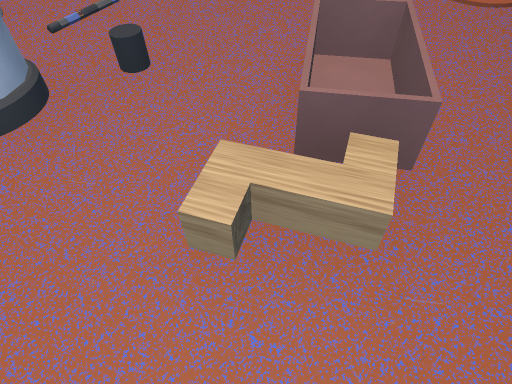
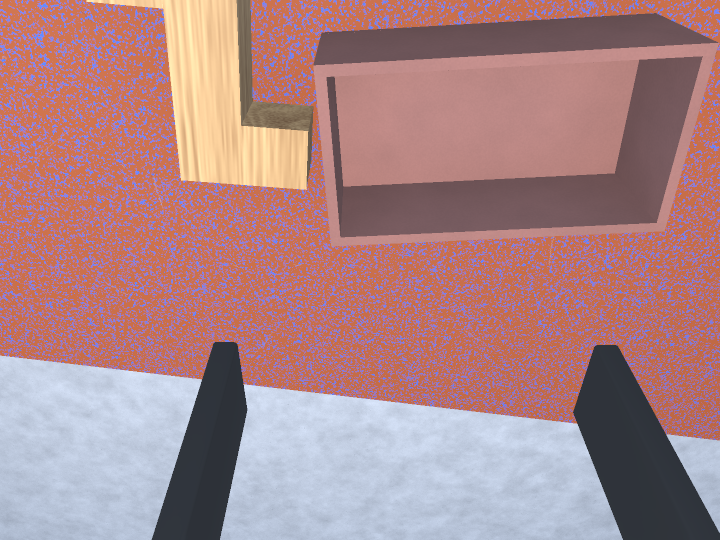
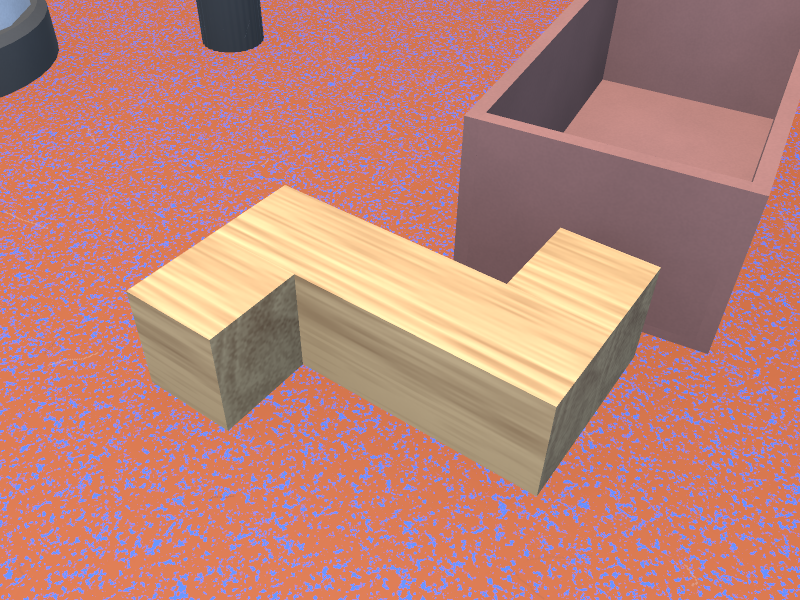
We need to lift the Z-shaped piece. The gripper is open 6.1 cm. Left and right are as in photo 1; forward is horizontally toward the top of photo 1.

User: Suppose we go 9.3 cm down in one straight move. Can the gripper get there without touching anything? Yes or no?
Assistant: Yes
